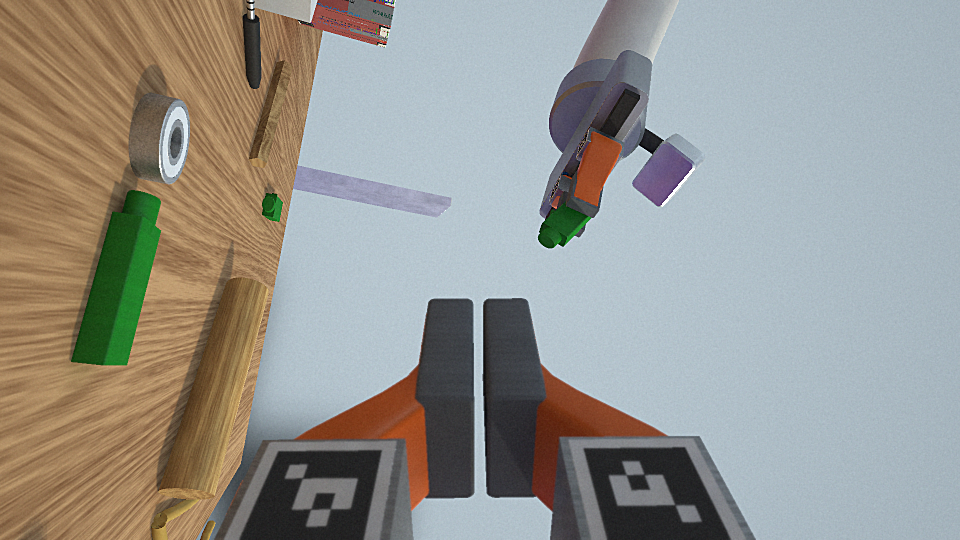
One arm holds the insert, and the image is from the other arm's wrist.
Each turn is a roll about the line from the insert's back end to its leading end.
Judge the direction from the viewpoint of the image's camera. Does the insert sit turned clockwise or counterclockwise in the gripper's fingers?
Counterclockwise
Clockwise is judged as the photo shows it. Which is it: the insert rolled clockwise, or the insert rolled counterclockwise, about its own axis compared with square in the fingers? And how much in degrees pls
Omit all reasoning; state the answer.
Counterclockwise, 10°
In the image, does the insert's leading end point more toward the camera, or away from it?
Toward
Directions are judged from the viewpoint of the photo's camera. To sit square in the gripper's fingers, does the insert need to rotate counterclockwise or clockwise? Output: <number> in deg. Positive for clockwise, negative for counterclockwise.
+10
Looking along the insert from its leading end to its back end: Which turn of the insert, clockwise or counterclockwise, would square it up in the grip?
Clockwise
